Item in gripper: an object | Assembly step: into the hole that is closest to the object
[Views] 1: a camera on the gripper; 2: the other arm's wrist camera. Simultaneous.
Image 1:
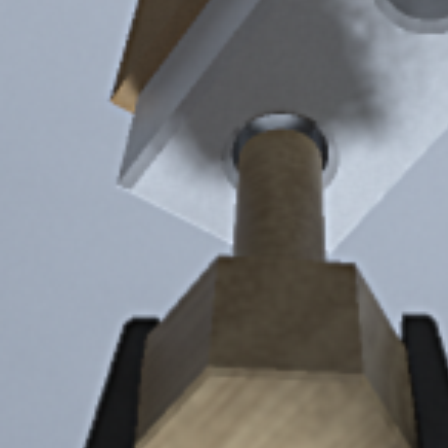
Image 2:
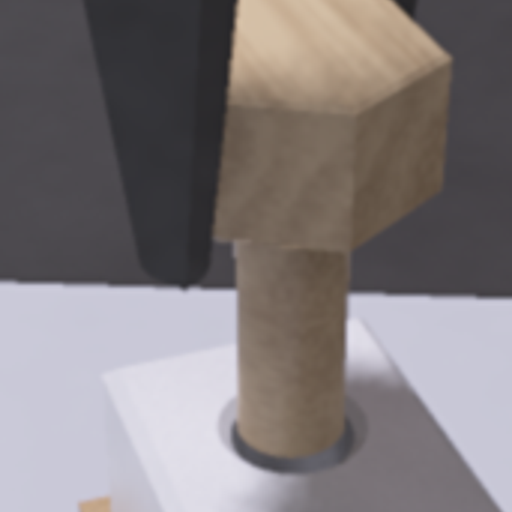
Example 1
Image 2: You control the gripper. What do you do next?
It's lined up and straight, so slide it straight in.
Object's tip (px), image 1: (280, 162)
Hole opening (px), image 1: (280, 160)
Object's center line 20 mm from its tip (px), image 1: (278, 281)
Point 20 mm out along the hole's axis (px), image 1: (279, 278)
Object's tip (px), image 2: (290, 423)
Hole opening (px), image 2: (292, 425)
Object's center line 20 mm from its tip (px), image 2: (293, 254)
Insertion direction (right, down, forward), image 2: [0.01, 0.83, 0.56]
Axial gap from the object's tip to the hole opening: 0.2 mm
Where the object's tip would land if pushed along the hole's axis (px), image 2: (290, 424)
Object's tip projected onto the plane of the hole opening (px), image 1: (280, 161)
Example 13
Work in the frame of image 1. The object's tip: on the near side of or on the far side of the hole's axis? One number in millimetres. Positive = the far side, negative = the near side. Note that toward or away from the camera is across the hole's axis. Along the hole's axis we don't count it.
0.2
